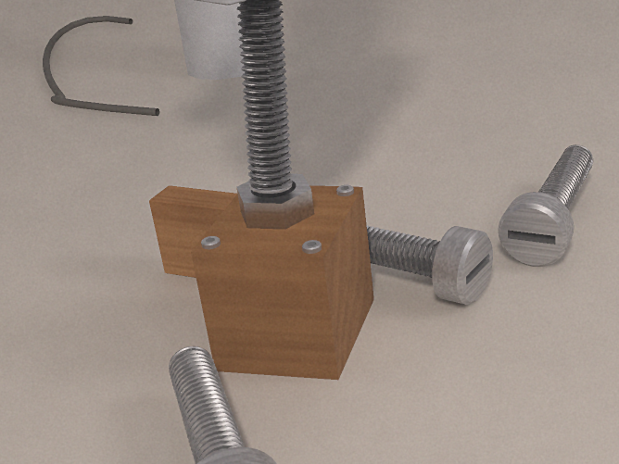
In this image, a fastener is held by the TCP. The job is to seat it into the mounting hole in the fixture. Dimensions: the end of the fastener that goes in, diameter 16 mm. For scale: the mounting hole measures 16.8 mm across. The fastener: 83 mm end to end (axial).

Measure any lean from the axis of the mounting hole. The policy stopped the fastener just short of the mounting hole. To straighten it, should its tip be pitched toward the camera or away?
Its tip should be pitched away from the camera.
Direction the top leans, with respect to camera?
Away from the camera.
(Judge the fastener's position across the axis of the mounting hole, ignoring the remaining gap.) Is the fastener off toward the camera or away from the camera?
toward the camera
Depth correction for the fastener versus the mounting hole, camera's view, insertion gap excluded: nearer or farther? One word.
farther
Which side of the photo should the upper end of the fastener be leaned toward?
The left.
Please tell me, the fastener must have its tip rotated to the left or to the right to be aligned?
To the right.
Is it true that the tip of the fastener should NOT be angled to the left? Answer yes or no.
yes
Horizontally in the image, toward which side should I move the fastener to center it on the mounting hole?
The right.
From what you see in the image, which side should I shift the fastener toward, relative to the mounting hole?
The right
